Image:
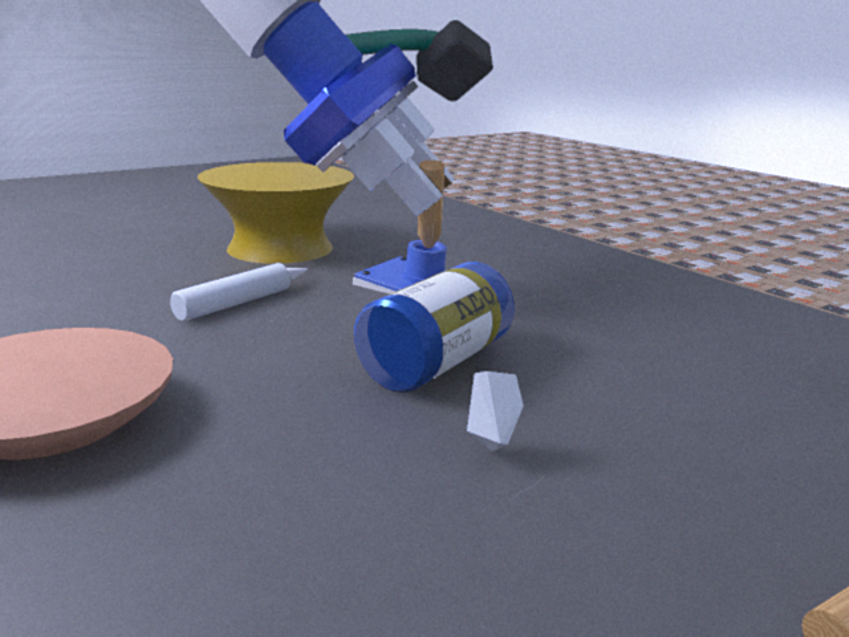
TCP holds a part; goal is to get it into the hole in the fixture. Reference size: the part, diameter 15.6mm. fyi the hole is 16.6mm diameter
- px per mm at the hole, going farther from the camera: 0.5
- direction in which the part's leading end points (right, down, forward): [-0.03, 0.81, 0.59]
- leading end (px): [429, 245]
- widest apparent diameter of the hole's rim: 25 px
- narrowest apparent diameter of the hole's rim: 8 px
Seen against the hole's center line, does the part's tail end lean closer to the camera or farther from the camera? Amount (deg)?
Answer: closer, 12 degrees
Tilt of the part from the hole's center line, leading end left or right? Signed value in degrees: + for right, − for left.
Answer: 3
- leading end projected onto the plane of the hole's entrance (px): [428, 248]
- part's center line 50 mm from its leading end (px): [431, 175]
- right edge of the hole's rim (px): [440, 247]
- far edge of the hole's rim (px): [428, 242]
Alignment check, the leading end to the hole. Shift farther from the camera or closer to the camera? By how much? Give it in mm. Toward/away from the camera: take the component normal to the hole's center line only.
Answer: Can't tell exactly from this view: somewhere between 1 mm closer and 11 mm farther. A closer look or another angle would help.
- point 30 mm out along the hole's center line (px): [431, 202]
